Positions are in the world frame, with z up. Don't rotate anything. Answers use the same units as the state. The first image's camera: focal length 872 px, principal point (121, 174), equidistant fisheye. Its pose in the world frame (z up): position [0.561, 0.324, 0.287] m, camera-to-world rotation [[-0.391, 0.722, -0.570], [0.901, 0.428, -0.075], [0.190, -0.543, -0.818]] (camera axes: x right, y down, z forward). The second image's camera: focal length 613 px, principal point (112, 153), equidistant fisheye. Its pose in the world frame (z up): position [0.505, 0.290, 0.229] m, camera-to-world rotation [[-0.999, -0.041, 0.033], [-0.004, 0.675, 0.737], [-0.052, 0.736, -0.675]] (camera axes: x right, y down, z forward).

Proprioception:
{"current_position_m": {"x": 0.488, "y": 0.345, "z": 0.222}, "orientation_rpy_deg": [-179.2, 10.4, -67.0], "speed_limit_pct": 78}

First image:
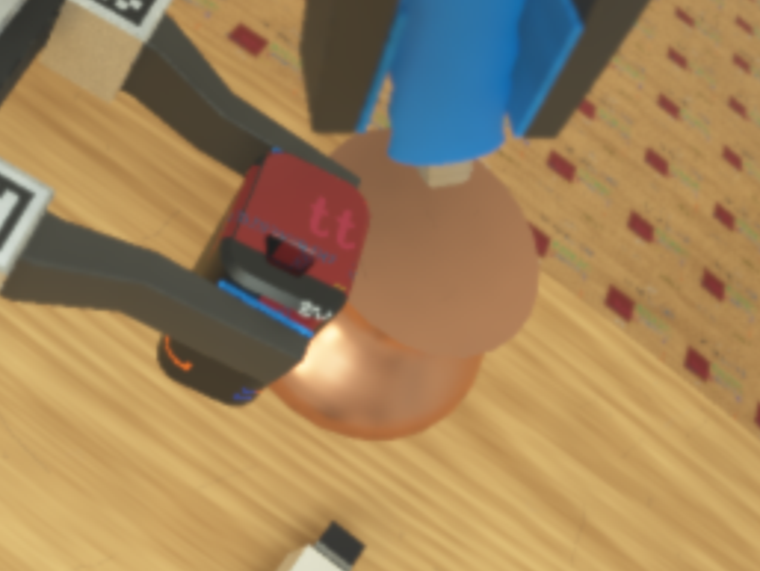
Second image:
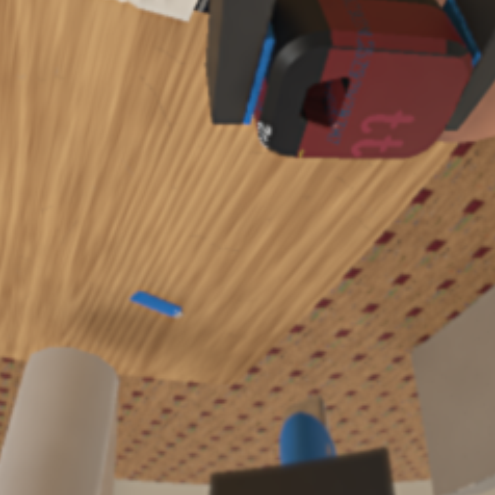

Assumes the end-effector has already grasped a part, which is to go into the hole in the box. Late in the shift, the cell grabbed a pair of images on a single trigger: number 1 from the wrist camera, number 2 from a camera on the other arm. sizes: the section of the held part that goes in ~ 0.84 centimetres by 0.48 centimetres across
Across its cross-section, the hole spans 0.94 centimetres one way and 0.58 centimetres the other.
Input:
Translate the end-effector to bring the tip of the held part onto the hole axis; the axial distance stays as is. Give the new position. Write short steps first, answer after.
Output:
Now at {"x": 0.488, "y": 0.345, "z": 0.222}
Move by {"x": -0.007, "y": -0.009, "z": 0.000}
x: 0.488 - 0.007 = 0.481
y: 0.345 - 0.009 = 0.336
z: 0.222 + 0.000 = 0.222
Final answer: {"x": 0.481, "y": 0.336, "z": 0.222}
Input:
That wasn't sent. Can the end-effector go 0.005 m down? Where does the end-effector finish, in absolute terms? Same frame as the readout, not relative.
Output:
{"x": 0.488, "y": 0.345, "z": 0.217}
